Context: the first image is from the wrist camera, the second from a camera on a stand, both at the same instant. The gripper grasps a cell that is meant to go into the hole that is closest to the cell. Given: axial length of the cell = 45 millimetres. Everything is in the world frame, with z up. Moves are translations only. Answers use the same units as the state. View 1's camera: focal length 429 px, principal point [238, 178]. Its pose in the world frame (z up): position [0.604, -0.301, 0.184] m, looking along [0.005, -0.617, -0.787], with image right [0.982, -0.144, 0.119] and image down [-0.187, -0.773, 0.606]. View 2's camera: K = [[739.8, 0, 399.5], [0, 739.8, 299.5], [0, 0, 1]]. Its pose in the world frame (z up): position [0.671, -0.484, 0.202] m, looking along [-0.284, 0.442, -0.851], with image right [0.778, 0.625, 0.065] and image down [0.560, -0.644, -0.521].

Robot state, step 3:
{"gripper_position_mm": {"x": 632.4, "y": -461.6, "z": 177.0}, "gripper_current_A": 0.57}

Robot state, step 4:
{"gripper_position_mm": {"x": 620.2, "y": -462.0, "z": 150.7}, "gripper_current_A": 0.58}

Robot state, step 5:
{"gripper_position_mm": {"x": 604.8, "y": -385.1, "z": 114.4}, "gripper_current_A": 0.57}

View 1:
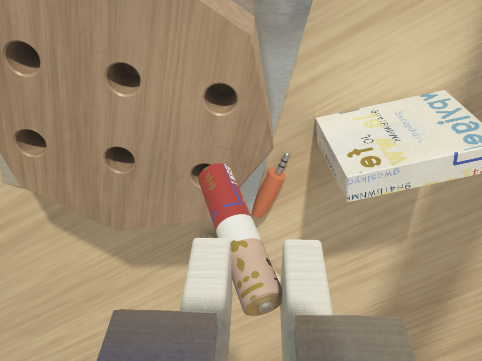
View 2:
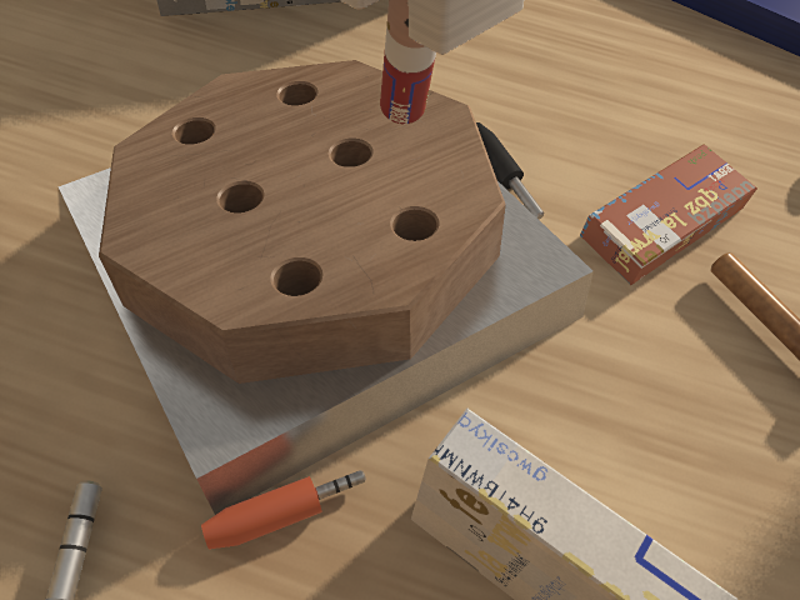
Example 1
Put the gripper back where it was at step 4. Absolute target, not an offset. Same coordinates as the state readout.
{"x": 620.2, "y": -462.0, "z": 150.7}

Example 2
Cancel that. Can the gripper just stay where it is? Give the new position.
{"x": 604.8, "y": -385.1, "z": 114.4}

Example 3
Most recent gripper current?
0.57 A
